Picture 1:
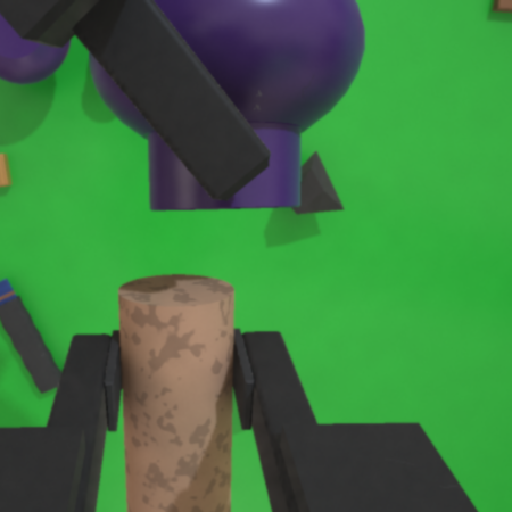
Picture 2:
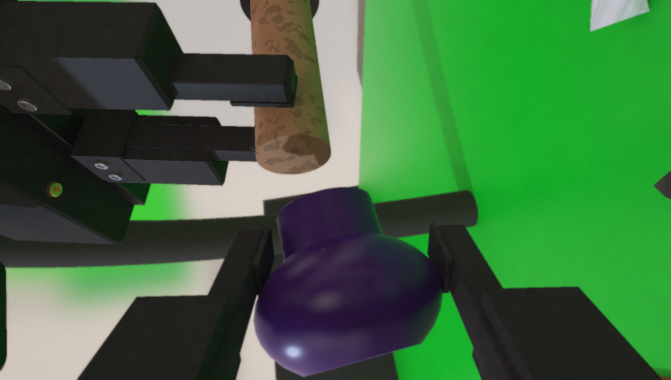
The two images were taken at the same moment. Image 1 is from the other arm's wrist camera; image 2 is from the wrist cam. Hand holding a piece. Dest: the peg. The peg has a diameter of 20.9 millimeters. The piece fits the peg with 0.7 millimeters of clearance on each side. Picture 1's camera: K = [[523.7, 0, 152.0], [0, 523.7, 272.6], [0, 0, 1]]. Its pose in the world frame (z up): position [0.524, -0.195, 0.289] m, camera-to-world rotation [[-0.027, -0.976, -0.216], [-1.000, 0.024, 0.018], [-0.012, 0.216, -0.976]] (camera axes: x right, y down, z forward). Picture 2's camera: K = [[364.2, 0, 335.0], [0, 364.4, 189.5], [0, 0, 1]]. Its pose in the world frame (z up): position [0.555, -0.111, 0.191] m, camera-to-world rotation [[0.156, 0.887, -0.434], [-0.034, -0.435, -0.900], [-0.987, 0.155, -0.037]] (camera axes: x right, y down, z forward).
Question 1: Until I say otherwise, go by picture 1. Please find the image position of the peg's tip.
(175, 288)
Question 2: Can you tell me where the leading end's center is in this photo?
(223, 208)
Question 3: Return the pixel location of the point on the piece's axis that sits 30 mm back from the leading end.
(222, 39)
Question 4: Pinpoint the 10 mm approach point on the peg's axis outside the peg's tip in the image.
(175, 234)
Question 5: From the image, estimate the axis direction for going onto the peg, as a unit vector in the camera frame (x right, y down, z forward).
[0.02, 0.97, 0.25]
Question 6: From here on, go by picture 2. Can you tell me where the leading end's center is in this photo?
(324, 210)
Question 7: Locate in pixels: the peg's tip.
(294, 156)
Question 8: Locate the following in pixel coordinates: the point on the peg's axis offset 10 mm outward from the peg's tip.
(296, 188)
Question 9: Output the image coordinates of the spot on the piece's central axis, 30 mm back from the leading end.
(352, 317)
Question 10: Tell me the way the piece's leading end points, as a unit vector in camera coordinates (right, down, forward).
[-0.25, -0.87, 0.43]
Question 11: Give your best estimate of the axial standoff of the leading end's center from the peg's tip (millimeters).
13.4 mm
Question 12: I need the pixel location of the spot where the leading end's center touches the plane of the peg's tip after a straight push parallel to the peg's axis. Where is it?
(319, 169)
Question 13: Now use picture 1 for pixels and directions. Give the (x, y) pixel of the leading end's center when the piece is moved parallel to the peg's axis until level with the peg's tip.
(222, 278)
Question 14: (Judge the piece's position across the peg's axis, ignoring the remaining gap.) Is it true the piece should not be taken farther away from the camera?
Yes
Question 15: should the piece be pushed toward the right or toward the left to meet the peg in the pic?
toward the left
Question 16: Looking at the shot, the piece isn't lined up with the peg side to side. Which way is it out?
Right
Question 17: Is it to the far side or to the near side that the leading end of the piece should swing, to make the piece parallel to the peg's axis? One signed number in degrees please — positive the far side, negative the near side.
7
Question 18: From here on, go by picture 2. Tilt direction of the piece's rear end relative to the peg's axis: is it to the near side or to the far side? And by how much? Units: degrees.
near side, 1 degree
